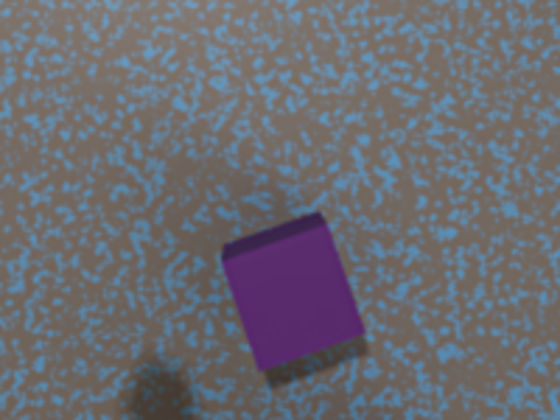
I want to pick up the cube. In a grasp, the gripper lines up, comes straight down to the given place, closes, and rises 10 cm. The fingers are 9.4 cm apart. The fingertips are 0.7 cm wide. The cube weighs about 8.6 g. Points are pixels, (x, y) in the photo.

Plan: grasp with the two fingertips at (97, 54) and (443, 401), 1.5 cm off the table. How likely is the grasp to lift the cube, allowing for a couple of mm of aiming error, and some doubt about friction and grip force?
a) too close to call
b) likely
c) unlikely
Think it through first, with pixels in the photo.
Way in: clear.
The fingers overlap it by 0.6 cm from their tips.
Width at the pads: 2.2 cm
Once gripped, the pads press on it about 5° from head-on.
Weight: about 8.6 g
Center of mass: (290, 286), 0.6 cm horizontally from the middle of where it's gripped
The pads can hold that.
Answer: b
